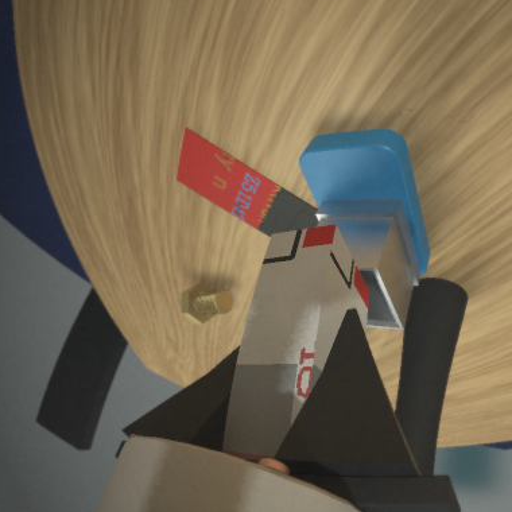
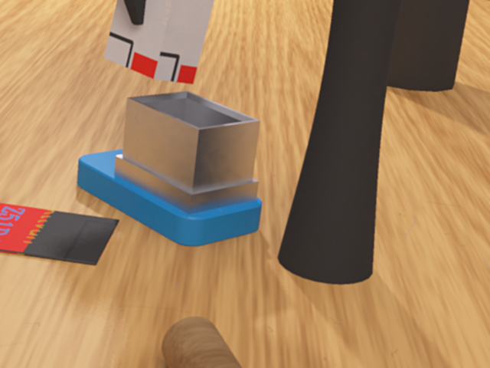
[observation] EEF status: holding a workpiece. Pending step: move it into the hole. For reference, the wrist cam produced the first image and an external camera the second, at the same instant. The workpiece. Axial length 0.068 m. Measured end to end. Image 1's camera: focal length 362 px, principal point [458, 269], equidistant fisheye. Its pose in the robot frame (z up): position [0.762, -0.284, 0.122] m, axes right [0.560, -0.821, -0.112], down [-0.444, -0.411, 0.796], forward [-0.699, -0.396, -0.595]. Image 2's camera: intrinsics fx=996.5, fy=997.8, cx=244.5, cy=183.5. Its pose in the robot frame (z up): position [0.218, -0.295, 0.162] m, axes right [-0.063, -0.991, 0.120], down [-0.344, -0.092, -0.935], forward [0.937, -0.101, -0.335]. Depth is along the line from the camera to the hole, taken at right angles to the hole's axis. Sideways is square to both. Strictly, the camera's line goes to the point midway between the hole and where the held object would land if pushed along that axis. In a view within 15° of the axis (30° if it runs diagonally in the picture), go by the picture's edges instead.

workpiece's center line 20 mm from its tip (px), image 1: [314, 315]
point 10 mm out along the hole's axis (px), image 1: [348, 320]
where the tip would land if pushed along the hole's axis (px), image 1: [330, 248]
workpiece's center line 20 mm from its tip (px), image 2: [158, 27]
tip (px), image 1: [323, 265]
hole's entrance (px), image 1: [354, 300]

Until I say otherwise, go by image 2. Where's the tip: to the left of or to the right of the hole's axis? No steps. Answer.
left

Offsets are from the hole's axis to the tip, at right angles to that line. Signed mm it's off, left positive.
21 mm
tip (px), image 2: [148, 71]

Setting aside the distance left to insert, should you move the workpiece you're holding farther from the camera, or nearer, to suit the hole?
Nearer

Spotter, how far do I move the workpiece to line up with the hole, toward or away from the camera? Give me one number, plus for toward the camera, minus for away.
+28 mm
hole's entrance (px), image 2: [193, 108]
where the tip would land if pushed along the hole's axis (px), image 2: [146, 87]
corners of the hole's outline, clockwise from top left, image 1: [309, 271], [370, 273], [394, 325], [343, 321]

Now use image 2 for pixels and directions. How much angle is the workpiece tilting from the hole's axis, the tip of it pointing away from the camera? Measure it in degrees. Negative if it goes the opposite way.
-6

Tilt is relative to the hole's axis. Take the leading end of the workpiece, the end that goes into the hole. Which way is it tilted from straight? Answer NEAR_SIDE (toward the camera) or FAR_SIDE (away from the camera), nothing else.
NEAR_SIDE
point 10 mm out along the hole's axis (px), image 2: [195, 86]
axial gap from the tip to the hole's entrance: 0.7 cm

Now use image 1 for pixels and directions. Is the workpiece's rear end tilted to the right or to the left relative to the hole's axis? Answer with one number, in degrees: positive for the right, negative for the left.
+9

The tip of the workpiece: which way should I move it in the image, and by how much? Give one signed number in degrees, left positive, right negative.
-9°
